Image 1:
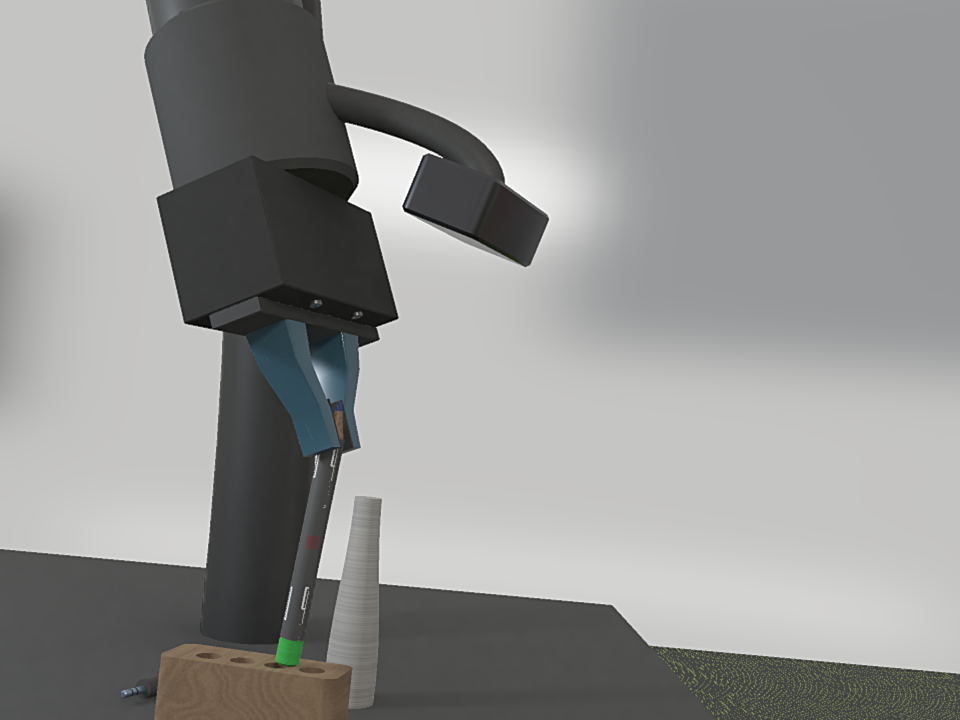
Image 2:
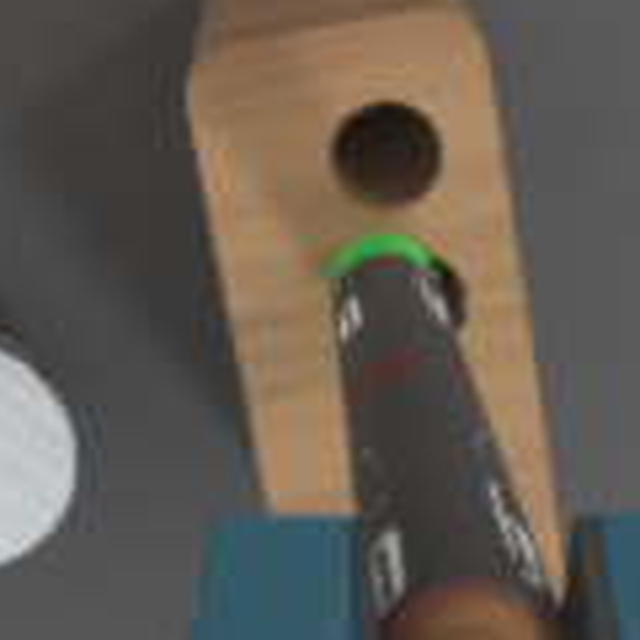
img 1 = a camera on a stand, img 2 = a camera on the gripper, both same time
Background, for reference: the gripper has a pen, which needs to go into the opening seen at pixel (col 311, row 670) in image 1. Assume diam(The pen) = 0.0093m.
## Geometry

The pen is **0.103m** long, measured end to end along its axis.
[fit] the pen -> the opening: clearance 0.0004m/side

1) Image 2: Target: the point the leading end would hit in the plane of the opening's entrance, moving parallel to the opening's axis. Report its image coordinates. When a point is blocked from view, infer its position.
[381, 279]
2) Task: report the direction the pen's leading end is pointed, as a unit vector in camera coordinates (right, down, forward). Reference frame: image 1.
[-0.20, 0.98, -0.02]
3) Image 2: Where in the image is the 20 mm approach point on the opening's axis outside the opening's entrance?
[400, 219]
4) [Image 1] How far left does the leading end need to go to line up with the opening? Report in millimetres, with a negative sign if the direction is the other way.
-10
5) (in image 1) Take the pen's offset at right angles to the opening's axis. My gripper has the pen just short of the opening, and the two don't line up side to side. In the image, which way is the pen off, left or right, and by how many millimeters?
Left, 10 mm
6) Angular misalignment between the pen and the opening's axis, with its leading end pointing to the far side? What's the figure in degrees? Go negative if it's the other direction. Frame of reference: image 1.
3
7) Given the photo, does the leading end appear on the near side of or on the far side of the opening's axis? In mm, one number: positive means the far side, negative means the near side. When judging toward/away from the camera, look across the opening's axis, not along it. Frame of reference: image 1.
6
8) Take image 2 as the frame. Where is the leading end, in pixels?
[381, 281]
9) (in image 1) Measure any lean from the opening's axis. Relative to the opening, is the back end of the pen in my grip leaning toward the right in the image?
Yes
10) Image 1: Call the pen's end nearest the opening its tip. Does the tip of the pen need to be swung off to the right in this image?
Yes.
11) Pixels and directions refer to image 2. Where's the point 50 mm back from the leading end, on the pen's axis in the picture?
[418, 436]
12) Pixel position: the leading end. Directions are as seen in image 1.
[286, 663]
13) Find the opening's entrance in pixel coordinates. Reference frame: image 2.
[386, 156]
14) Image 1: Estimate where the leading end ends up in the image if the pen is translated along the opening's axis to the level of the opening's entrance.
[286, 665]
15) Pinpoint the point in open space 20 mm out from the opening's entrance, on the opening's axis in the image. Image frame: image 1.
[317, 617]
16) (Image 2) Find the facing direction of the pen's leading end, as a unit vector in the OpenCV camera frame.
[0.00, -0.21, 0.98]
